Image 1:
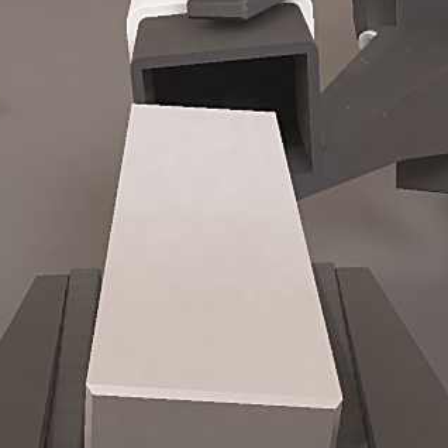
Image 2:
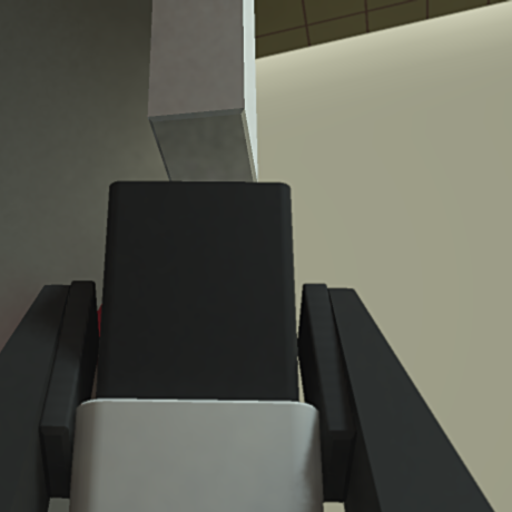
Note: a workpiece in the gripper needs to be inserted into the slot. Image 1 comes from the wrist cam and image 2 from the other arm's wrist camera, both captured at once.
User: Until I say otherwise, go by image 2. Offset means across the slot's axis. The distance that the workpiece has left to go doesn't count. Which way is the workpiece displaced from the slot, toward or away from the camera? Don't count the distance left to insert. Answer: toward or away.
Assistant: away
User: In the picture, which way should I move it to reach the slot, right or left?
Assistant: left
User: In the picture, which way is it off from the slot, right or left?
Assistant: right
